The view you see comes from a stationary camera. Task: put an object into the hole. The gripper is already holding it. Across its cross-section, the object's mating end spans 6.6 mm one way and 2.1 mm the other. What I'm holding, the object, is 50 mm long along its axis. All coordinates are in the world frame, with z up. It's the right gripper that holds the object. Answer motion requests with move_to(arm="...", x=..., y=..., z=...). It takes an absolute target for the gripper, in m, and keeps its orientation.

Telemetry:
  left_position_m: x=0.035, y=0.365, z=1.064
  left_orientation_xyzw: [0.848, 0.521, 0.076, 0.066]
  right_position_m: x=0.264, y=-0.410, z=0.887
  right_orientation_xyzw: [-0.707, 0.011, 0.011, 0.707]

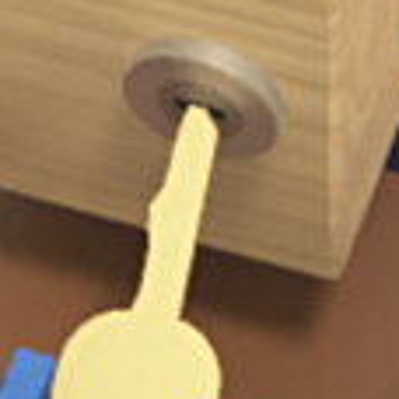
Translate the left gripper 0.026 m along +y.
move_to(arm="left", x=0.035, y=0.391, z=1.064)
